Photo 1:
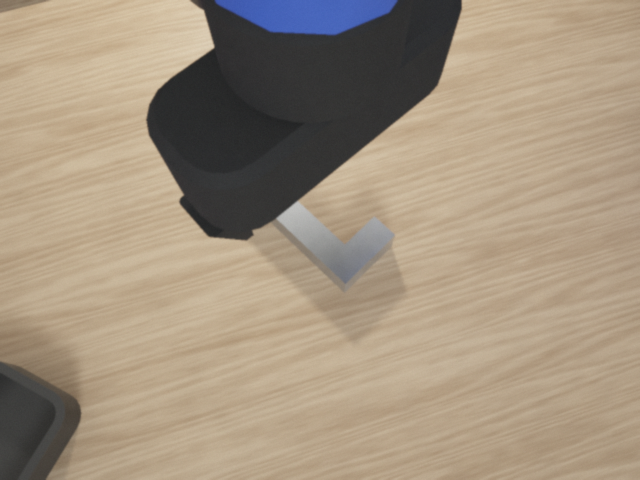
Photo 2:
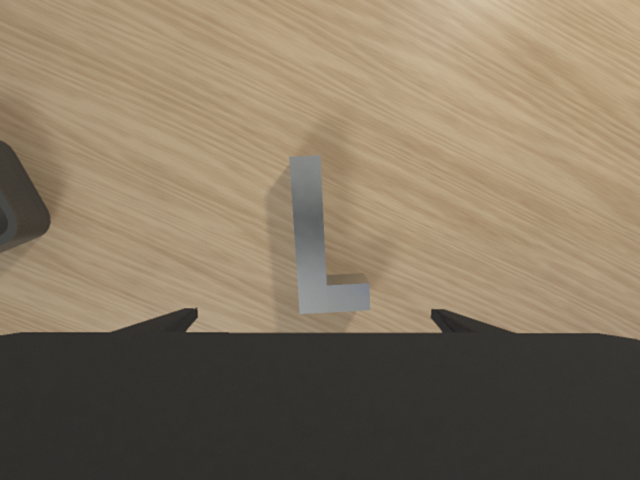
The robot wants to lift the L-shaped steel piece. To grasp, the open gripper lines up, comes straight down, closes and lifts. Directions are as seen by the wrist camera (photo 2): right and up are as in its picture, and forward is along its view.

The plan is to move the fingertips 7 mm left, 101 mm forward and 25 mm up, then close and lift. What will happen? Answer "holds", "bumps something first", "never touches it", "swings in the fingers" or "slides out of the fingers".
holds

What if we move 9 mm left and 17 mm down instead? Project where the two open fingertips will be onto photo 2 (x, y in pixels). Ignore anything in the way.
(175, 353) and (408, 354)

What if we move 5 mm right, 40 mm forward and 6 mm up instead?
(237, 283) and (411, 284)

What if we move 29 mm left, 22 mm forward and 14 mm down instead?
(157, 330) and (354, 330)

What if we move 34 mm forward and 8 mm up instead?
(225, 281) and (406, 281)

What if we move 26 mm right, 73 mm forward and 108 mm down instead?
(283, 447) and (427, 447)

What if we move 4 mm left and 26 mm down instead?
(189, 376) and (421, 376)

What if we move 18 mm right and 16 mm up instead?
(241, 272) and (473, 273)

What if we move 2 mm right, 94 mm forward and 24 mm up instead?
(254, 247) and (384, 248)
